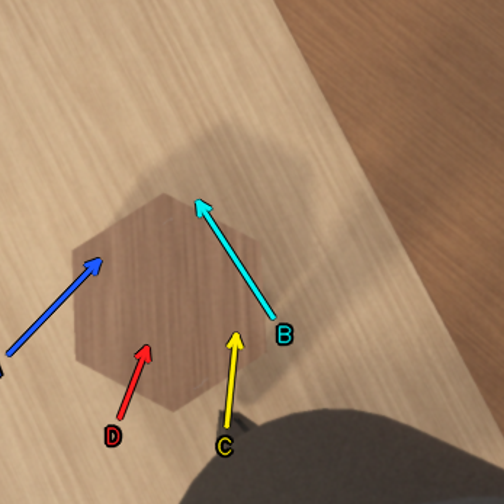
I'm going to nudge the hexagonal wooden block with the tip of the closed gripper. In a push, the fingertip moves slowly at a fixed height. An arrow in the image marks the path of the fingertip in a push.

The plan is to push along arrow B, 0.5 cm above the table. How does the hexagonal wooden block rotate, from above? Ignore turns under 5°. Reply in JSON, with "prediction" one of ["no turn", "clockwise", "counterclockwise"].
{"prediction": "counterclockwise"}
